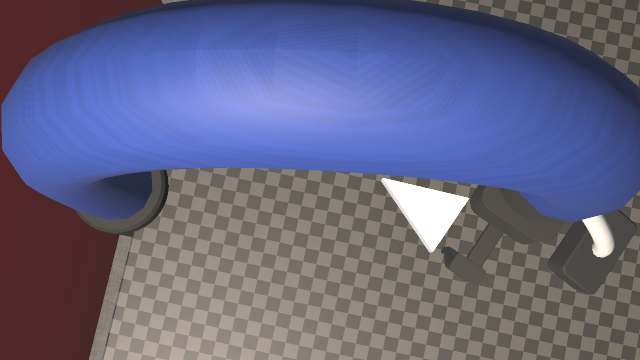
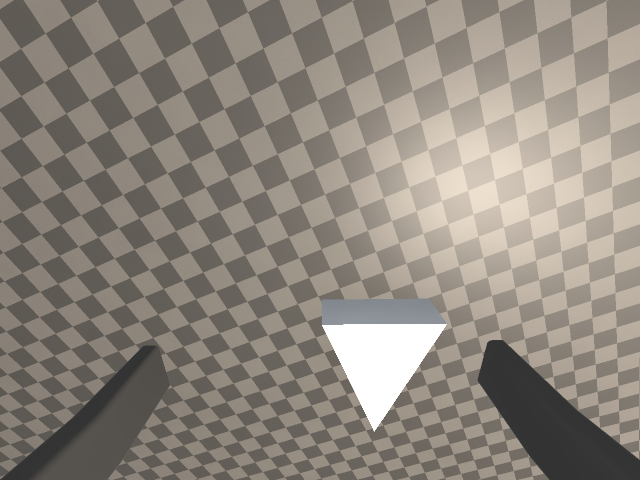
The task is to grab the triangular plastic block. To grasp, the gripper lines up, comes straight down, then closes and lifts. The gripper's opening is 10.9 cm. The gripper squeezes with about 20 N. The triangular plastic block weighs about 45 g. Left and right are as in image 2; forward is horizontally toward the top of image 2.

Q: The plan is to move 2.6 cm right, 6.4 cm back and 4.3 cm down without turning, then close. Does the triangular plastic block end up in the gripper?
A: Yes
